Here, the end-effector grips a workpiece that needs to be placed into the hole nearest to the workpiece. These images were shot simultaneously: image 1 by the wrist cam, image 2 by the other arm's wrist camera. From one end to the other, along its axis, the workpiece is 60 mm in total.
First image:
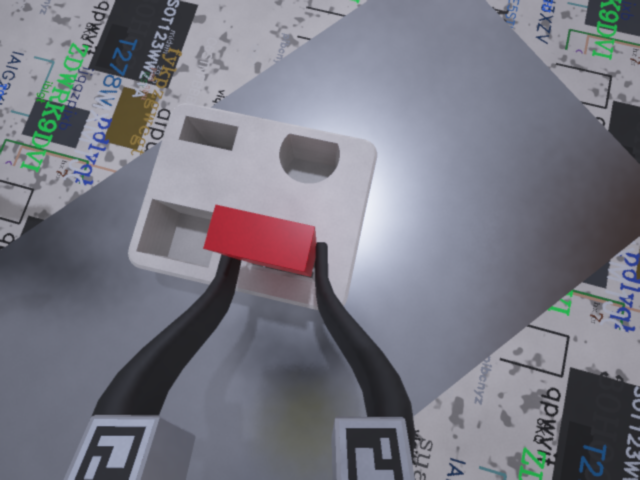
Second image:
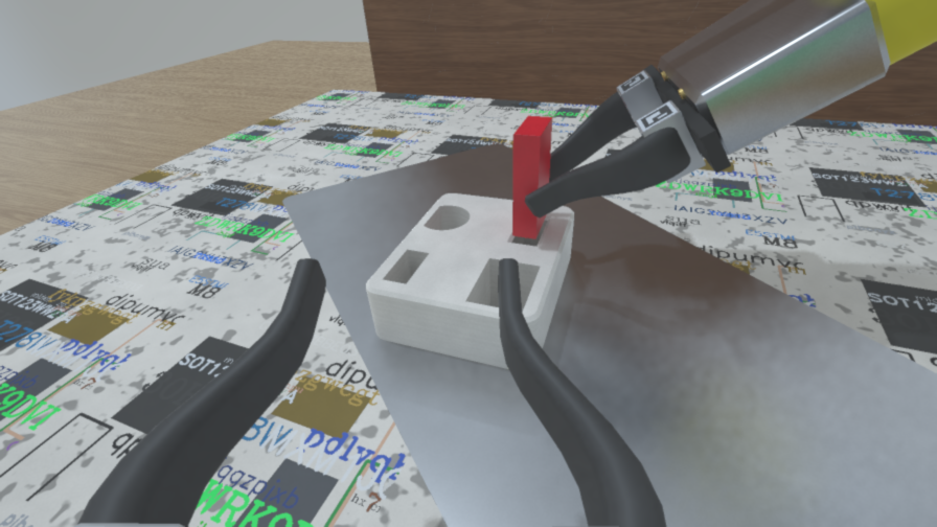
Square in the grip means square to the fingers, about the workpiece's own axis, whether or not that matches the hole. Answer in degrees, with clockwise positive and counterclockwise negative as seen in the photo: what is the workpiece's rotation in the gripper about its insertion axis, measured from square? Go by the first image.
+12.9°

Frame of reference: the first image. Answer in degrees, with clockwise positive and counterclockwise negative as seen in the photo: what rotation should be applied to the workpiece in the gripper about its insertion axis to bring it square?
-12.9°
